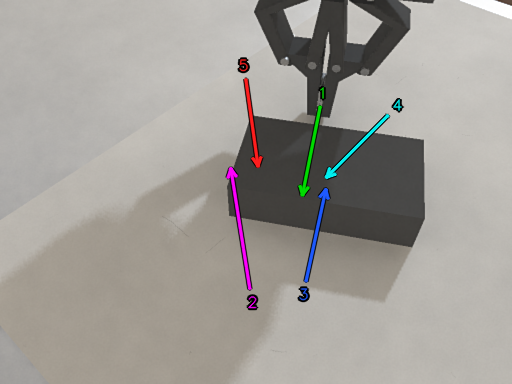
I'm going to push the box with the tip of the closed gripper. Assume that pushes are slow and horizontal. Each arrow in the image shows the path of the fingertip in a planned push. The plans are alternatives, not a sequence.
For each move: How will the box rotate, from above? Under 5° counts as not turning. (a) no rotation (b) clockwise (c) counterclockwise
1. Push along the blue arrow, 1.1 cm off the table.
a
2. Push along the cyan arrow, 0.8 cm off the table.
a
